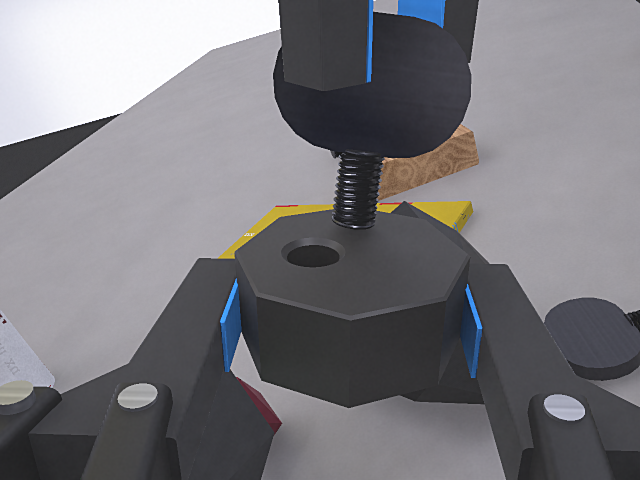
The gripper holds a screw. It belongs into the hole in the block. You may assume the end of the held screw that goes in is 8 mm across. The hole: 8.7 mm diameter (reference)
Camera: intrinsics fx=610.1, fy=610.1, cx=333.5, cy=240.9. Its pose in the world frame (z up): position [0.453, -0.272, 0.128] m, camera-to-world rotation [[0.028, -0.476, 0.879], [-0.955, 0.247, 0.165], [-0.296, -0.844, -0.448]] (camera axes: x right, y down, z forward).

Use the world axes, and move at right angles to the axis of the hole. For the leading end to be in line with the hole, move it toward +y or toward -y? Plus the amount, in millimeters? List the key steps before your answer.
Move to the right ≈ -6.8 mm, along [0.03, -0.95, -0.30]
Move further from the camera ≈ -9.1 mm, along [1.00, 0.04, -0.03]
y: -6.8 × -0.95 + -9.1 × 0.04 = 6.1 mm
So: 6.1 mm +y
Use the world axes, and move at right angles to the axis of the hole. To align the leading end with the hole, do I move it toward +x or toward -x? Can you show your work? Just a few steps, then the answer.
Move to the right ≈ -6.8 mm, along [0.03, -0.95, -0.30]
Move further from the camera ≈ -9.1 mm, along [1.00, 0.04, -0.03]
x: -6.8 × 0.03 + -9.1 × 1.0 = -9.3 mm
So: -x
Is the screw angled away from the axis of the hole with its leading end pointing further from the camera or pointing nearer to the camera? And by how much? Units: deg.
6° nearer
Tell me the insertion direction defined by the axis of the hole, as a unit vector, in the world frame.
[-0.03, 0.30, -0.95]
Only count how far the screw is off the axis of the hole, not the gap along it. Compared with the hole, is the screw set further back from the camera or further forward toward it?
Further back
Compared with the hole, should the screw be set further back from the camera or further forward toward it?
Further forward
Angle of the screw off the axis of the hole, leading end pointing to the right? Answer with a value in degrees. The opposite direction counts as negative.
-6
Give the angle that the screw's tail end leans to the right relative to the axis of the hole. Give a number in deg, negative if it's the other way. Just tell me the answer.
+6
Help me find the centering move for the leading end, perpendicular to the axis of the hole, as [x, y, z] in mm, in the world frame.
[-9.3, 6.1, 2.3]
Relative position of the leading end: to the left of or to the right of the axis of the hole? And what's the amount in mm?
6.8 mm right
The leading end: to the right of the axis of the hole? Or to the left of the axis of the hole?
right
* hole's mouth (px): (313, 251)
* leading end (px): (353, 222)
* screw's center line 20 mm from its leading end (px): (368, 109)
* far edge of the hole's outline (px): (314, 240)
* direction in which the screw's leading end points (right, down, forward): [-0.12, 0.93, 0.35]
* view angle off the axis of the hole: 63°
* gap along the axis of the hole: 1.2 mm
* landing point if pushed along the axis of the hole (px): (352, 228)
